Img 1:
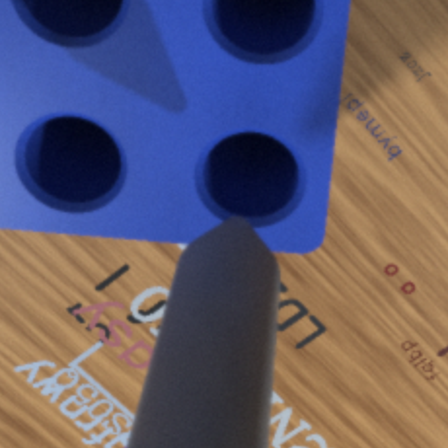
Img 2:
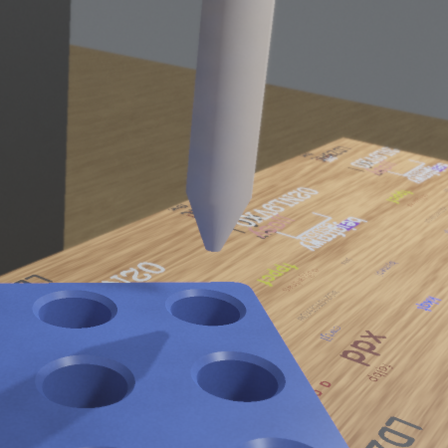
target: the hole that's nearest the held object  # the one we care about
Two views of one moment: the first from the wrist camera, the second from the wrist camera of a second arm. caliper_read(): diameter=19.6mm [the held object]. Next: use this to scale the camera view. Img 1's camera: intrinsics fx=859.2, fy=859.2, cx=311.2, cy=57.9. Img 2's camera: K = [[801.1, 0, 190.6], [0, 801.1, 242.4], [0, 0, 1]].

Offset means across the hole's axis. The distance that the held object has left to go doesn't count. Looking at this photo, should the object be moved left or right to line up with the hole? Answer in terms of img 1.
It should be moved right.

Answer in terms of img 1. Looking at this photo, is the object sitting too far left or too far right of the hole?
It's sitting too far left.

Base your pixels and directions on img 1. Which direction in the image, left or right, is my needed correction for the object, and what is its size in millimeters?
Right, 1.1 mm
